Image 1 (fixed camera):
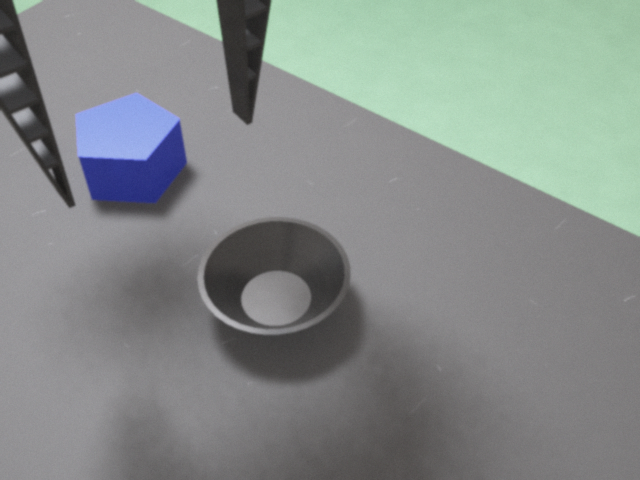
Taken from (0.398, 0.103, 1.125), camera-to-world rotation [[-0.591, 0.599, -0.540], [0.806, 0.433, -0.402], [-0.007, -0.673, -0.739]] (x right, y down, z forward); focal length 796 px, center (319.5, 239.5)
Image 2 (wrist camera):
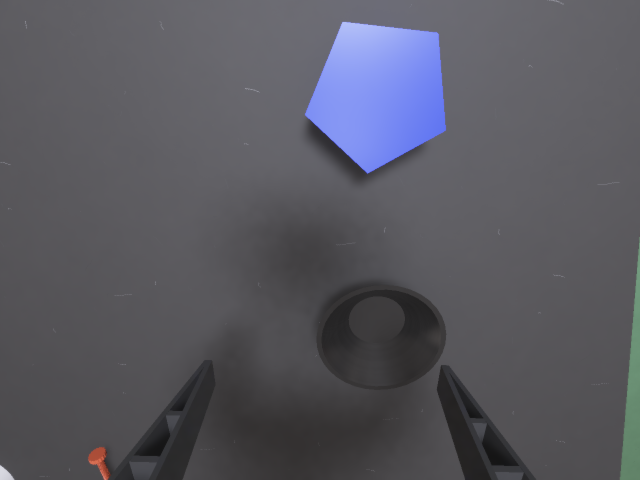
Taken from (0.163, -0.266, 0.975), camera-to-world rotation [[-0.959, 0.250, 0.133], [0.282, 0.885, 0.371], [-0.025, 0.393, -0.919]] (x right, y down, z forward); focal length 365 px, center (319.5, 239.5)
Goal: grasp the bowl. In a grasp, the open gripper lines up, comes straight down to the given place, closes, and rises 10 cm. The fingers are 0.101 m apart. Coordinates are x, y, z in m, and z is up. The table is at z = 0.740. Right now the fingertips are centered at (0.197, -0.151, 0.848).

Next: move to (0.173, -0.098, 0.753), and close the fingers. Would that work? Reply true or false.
true

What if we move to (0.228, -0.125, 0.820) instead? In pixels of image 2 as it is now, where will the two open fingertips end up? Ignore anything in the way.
(195, 381) and (376, 385)

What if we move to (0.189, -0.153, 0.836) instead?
(235, 347) and (448, 352)

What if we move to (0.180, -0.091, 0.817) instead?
(296, 404) and (470, 409)

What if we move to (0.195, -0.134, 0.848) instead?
(233, 398) and (450, 403)
